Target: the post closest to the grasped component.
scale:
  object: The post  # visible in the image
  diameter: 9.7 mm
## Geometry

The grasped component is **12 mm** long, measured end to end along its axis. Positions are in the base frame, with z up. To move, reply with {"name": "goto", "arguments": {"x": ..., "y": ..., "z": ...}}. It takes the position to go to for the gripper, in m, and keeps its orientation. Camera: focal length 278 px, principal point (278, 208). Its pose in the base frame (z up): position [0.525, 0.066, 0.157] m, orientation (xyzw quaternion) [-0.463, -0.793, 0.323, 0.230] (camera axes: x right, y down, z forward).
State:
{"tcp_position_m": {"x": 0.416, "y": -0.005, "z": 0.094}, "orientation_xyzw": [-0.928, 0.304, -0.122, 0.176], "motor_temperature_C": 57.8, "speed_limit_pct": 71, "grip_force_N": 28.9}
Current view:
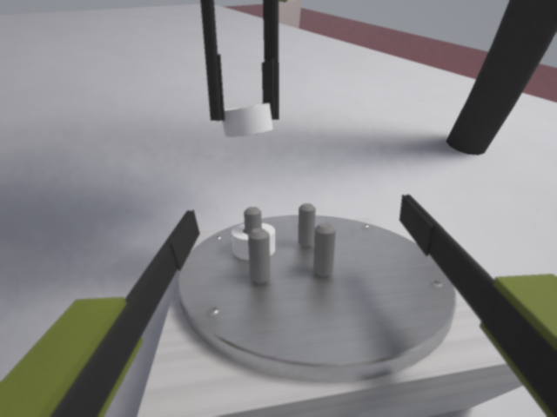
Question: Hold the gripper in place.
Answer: {"name": "goto", "arguments": {"x": 0.416, "y": -0.005, "z": 0.094}}
